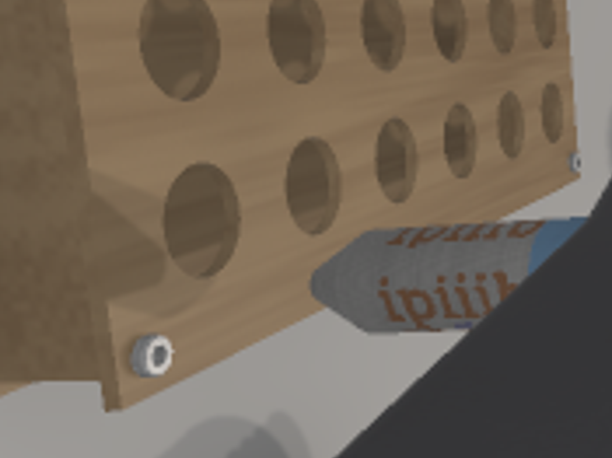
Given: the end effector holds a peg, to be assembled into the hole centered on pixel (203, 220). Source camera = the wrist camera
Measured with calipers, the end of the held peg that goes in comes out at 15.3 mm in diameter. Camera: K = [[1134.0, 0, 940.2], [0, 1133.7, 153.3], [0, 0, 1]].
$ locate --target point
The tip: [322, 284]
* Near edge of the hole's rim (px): [163, 219]
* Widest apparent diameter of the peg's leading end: 35 px
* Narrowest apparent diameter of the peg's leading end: 26 px
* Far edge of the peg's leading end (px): [335, 283]
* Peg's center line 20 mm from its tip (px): [441, 278]
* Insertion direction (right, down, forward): [-1.00, 0.03, 0.02]
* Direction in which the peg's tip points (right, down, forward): [-0.98, 0.07, 0.20]
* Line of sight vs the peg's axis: 49.5°
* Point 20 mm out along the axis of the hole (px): [342, 216]
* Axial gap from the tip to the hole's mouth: 13 mm
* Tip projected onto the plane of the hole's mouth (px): [238, 286]
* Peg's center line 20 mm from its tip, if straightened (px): [456, 280]
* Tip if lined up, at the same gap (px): [291, 217]
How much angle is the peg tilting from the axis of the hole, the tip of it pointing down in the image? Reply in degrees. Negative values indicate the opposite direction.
+1.5
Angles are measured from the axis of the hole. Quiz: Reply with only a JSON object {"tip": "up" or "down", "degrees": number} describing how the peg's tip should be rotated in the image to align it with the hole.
{"tip": "up", "degrees": 1.5}
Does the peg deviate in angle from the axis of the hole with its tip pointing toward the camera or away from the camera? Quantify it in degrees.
Away, 11.0°
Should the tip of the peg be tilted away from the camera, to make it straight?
No
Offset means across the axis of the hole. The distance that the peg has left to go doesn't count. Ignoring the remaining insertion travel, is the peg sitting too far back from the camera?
Yes.
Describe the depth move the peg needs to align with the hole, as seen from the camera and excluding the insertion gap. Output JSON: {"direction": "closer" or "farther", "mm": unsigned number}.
{"direction": "closer", "mm": 8}
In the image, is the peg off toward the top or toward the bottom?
Bottom
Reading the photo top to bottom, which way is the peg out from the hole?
Toward the bottom
